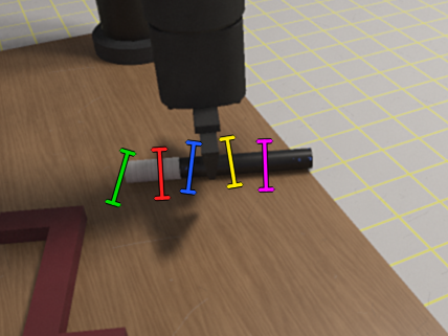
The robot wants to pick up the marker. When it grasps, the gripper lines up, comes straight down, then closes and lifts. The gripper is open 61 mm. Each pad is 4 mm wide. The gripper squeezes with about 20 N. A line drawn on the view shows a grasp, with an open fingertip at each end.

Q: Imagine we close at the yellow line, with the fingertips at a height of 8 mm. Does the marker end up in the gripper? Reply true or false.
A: true
